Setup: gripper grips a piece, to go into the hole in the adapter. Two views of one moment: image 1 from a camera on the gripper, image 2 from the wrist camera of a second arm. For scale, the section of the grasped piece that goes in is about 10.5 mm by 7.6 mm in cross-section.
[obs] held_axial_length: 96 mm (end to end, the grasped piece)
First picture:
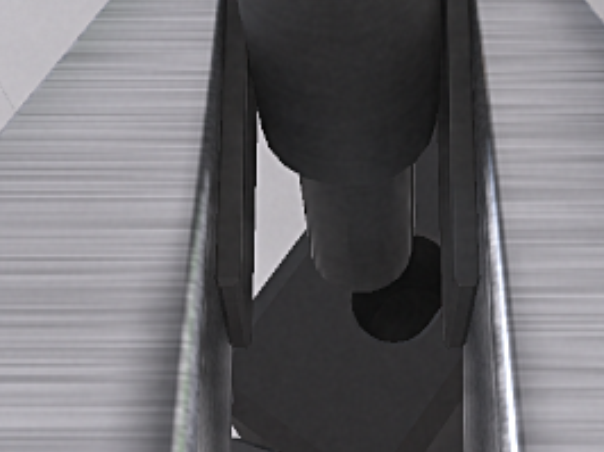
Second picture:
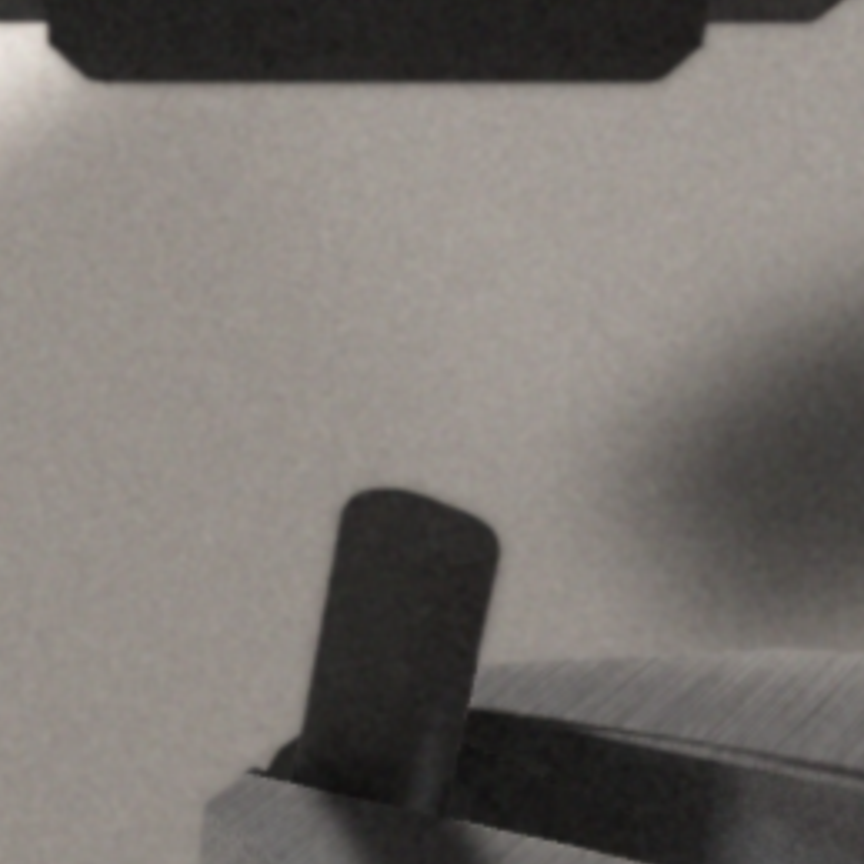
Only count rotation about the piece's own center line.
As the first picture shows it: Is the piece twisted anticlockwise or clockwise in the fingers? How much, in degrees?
Clockwise, 8°

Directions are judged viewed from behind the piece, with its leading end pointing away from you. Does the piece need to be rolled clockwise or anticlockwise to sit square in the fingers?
Anticlockwise

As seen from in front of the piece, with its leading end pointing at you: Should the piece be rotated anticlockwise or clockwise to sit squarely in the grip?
Clockwise

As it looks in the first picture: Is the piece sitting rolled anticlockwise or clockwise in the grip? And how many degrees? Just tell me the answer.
Clockwise, 8°
